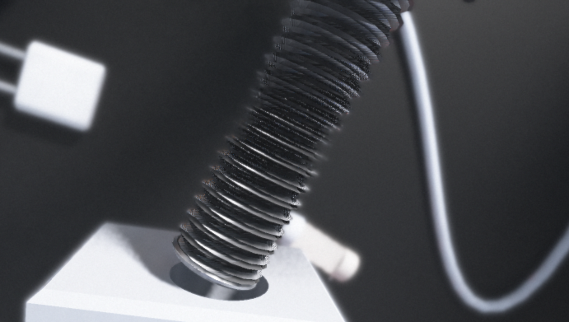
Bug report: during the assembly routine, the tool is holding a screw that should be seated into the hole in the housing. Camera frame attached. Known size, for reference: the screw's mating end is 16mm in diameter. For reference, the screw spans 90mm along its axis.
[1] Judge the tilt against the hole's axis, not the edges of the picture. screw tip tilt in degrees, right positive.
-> -19

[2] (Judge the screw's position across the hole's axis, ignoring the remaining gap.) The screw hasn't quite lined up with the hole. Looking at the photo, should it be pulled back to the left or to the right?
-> It should be pulled back to the right.

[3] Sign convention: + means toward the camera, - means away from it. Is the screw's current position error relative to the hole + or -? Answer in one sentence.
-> The error is +.

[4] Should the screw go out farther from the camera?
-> Yes
